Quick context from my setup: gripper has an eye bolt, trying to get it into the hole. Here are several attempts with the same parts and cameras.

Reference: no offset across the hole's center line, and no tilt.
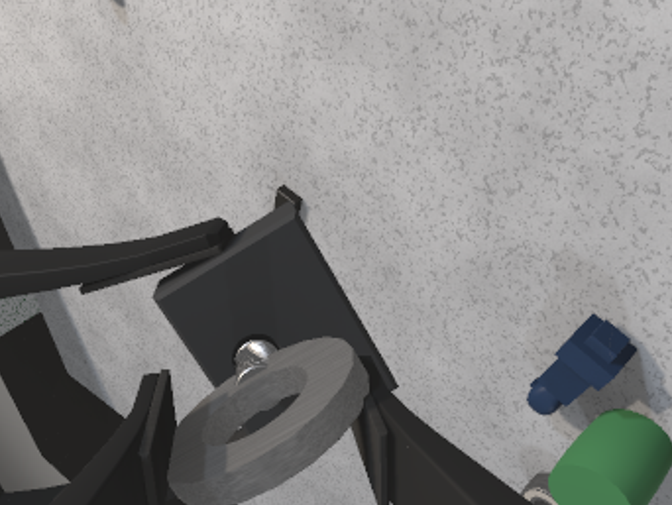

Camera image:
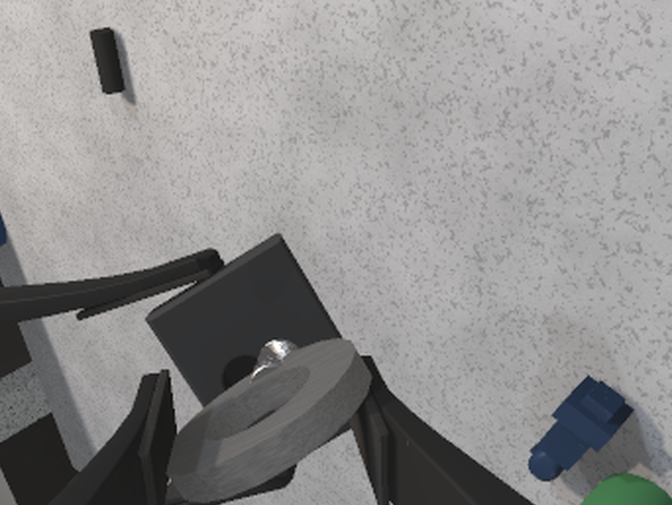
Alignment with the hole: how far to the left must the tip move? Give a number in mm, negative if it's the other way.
8

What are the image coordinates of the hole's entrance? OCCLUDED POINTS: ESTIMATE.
(246, 378)

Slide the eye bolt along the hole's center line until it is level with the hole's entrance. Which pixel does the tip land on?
(280, 355)

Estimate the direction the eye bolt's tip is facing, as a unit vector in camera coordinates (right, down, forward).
[0.09, -0.33, 0.94]

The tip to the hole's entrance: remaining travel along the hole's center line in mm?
Unclear from nearly end-on: probably 0 to 16 mm. A look from the side would settle it.
